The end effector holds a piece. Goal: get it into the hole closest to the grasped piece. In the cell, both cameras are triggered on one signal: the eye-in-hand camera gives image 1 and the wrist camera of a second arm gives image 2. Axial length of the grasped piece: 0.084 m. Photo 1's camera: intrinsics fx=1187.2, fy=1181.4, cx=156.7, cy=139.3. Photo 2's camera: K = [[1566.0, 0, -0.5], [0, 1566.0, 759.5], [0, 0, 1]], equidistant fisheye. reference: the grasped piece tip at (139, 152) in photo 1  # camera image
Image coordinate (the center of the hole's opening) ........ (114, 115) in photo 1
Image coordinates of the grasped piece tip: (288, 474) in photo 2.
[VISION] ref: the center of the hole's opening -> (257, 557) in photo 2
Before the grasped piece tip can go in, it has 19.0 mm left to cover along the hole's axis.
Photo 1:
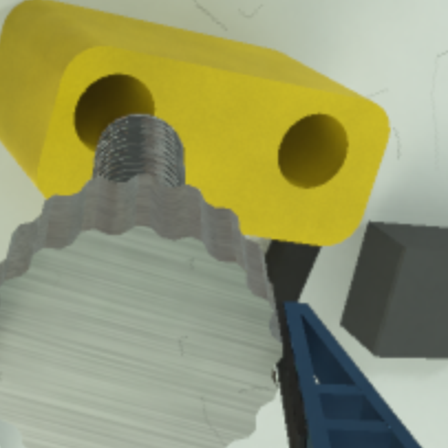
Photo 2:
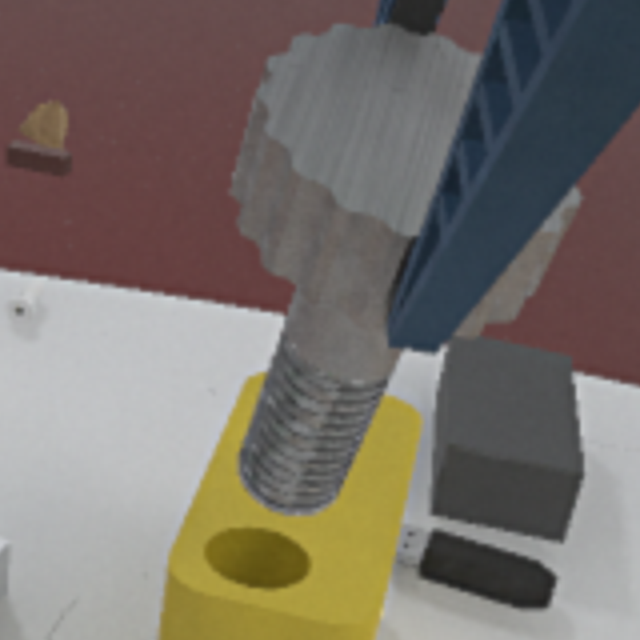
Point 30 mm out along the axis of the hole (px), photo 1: (161, 155)
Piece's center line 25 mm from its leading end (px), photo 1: (137, 201)
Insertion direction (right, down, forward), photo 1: [-0.36, -0.31, 0.88]
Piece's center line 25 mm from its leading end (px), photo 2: (323, 387)
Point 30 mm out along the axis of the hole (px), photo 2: (281, 418)
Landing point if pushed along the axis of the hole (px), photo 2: (273, 560)
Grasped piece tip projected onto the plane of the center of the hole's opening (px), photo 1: (111, 127)
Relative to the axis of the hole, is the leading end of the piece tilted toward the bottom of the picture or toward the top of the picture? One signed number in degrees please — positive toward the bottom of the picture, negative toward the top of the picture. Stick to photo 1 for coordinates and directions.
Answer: -3.2
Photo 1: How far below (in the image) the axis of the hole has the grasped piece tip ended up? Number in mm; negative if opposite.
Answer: 2.9
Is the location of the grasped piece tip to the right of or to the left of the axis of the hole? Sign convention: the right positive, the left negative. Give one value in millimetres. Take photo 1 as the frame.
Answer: -0.8
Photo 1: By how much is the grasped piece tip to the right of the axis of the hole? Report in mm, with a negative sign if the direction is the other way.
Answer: -0.8
